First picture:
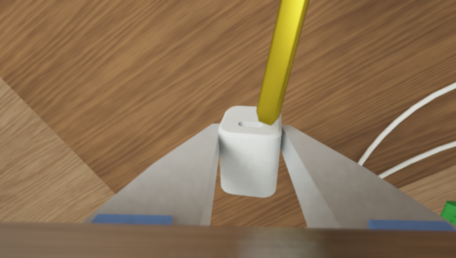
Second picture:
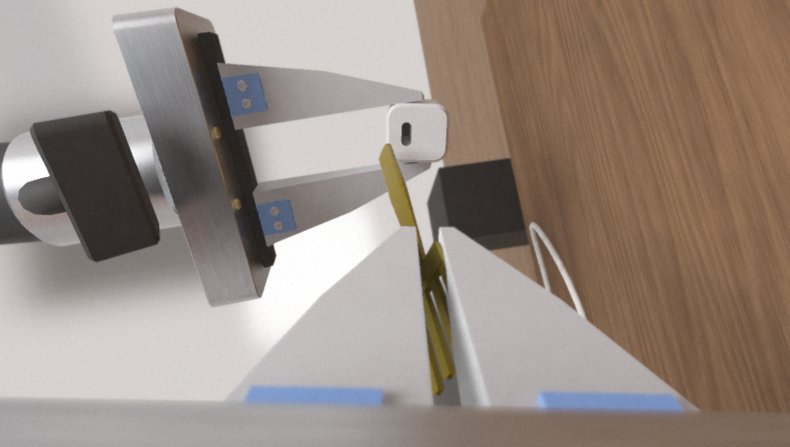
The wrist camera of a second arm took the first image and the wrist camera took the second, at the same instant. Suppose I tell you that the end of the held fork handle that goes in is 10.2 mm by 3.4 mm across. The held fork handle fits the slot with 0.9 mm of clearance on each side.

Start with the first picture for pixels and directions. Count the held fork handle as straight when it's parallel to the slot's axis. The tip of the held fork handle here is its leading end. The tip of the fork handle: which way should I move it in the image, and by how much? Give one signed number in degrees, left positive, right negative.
-10°

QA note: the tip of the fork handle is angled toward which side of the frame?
Left

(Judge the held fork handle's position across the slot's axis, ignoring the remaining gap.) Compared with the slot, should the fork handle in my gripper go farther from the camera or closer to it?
It should go farther from the camera.

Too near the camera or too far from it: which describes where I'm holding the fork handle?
Too near the camera.

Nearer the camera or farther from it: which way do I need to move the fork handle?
Farther from it.

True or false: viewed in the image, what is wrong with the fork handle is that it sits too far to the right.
True

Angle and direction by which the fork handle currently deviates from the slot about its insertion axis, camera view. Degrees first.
24° clockwise

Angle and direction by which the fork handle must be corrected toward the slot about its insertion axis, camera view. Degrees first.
24° counterclockwise

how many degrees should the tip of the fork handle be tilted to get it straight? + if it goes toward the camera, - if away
-8°

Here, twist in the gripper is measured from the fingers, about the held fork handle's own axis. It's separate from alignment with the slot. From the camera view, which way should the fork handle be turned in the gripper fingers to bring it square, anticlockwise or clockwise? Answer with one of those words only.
anticlockwise
